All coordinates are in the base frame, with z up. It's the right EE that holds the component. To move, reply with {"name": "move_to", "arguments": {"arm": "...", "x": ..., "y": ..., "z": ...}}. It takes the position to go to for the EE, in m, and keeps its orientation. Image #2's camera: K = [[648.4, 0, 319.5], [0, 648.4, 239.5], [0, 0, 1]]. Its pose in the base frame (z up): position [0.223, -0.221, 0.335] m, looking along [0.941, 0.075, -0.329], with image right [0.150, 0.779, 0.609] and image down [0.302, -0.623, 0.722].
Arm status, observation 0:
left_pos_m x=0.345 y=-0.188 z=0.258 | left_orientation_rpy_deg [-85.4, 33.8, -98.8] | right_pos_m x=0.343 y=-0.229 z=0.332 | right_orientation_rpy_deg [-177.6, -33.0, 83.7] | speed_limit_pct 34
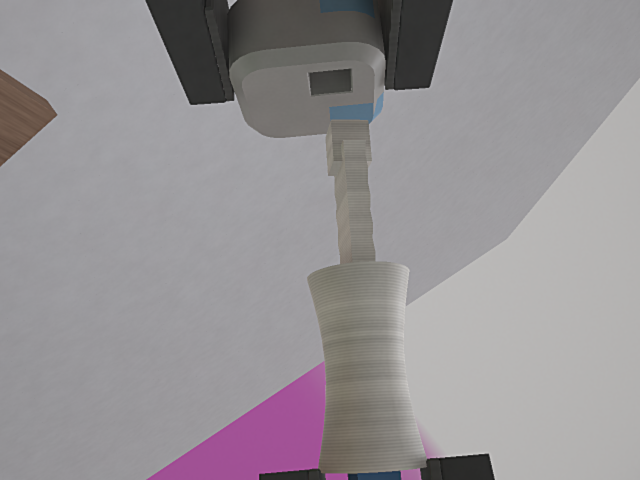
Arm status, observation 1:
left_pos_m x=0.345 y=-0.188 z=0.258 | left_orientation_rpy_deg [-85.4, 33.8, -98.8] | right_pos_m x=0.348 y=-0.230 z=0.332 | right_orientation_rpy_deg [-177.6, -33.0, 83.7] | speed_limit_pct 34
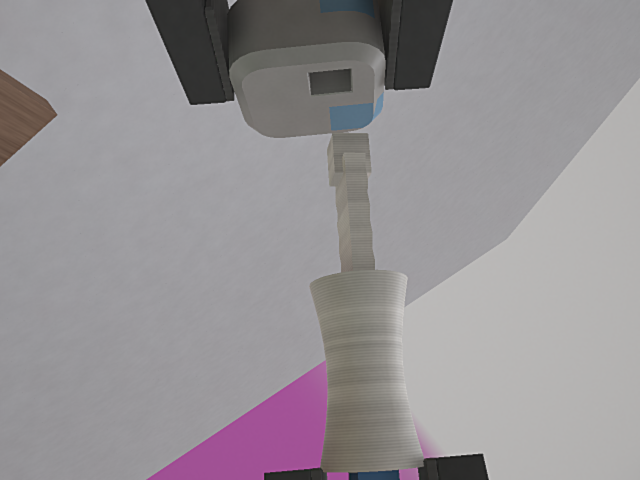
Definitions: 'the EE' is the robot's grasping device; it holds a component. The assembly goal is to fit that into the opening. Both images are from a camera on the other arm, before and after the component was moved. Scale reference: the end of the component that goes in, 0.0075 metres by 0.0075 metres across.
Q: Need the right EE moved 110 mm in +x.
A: {"name": "move_to", "arguments": {"arm": "right", "x": 0.458, "y": -0.230, "z": 0.332}}
